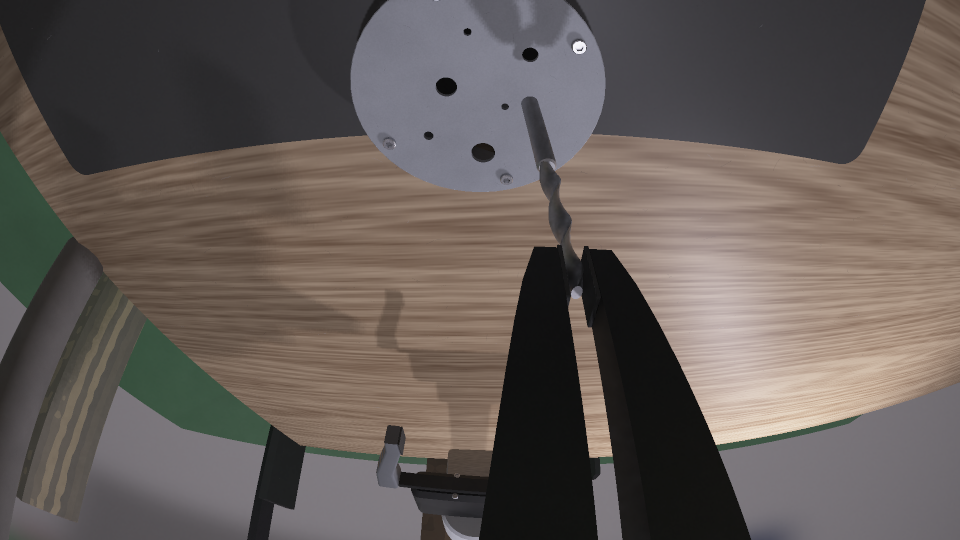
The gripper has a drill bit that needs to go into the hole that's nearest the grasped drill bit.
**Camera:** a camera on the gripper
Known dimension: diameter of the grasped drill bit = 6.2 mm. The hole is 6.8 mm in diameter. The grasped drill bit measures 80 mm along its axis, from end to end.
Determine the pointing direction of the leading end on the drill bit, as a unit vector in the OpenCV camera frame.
[-0.07, -0.82, 0.56]
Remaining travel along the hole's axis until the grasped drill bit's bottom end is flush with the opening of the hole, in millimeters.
32.4 mm
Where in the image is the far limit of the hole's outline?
[531, 62]
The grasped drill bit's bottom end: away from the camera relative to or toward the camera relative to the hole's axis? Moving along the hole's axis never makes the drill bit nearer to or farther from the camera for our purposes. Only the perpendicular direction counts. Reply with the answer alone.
away
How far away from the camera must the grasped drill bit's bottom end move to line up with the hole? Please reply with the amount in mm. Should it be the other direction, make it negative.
-5.8
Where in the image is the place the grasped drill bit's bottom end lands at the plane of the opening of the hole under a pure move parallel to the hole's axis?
[524, 68]
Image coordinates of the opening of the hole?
[530, 54]
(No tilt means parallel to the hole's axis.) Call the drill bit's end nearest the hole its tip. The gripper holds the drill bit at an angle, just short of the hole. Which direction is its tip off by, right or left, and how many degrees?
Left, 5 degrees
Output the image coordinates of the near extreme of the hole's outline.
[529, 47]
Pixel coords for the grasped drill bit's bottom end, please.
[529, 102]
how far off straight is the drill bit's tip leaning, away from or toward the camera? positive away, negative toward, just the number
-6°
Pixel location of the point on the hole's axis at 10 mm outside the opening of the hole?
[531, 63]
